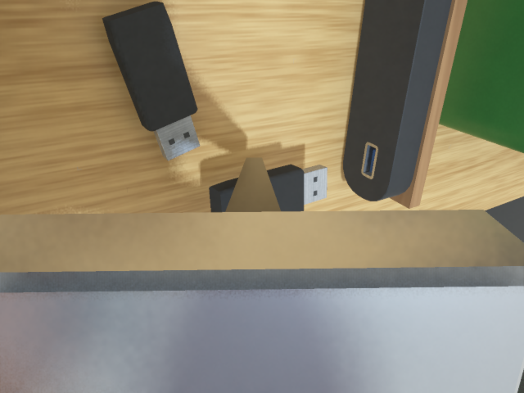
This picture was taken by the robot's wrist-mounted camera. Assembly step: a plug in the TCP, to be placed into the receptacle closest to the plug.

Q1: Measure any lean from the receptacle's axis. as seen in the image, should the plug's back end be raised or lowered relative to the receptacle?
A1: it should be raised.
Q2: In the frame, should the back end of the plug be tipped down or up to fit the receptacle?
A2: up
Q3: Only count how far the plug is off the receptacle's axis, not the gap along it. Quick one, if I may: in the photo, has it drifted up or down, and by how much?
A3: Down, 4 mm
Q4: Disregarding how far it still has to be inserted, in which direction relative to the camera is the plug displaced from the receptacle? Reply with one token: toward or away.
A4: toward
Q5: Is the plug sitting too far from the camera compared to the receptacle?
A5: No
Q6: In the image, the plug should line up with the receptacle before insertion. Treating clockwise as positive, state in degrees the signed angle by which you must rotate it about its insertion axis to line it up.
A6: +6°
